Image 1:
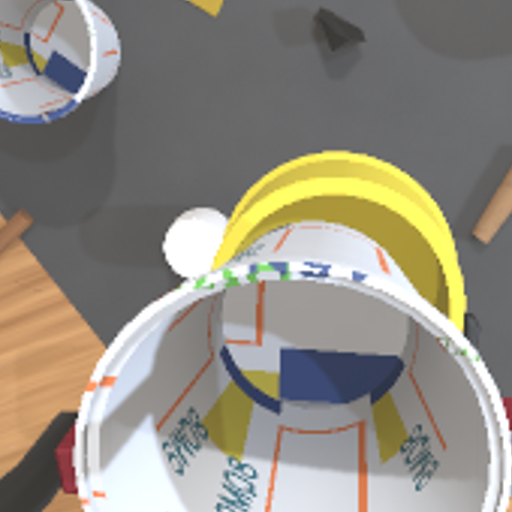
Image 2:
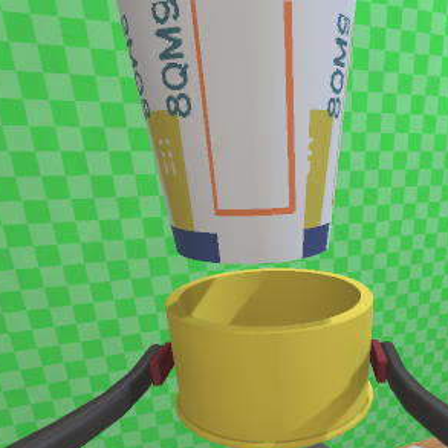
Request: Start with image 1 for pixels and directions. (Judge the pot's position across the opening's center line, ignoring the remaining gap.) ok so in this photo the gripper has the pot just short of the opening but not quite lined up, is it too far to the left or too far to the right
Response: too far to the left
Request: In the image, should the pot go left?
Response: No
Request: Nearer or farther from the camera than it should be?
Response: nearer
